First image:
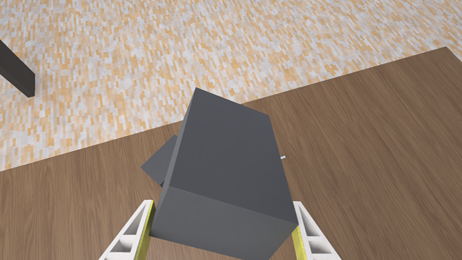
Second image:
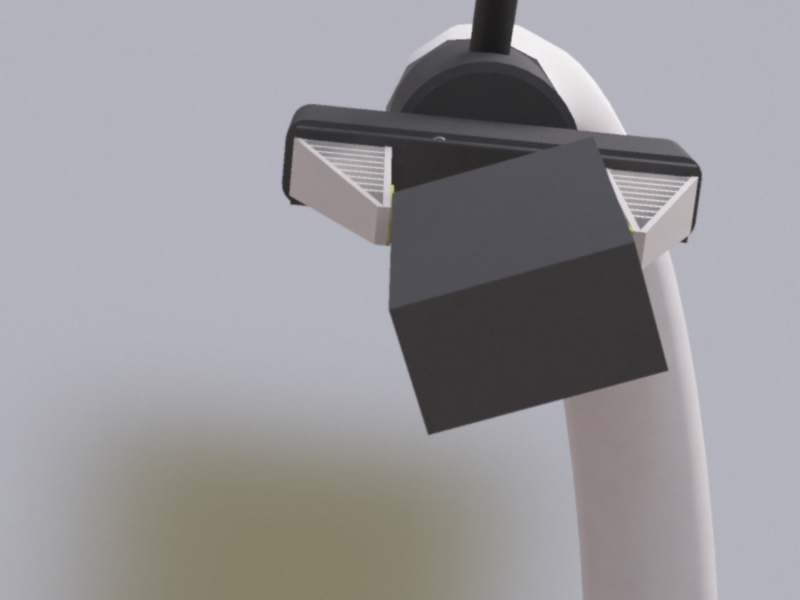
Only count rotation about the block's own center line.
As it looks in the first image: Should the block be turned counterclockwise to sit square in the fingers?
yes
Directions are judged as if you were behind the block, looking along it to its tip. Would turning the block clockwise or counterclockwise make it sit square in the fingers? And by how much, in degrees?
counterclockwise, 22 degrees
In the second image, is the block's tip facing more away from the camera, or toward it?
toward
